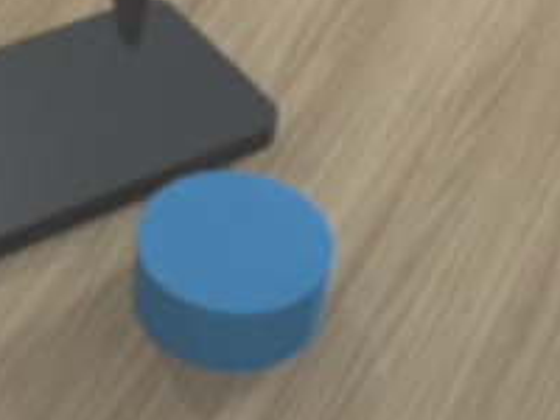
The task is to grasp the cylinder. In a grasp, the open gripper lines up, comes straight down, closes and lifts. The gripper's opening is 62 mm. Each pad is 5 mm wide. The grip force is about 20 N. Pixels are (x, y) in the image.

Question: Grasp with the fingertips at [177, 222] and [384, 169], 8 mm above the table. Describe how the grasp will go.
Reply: A finger hits the cylinder on the way in.
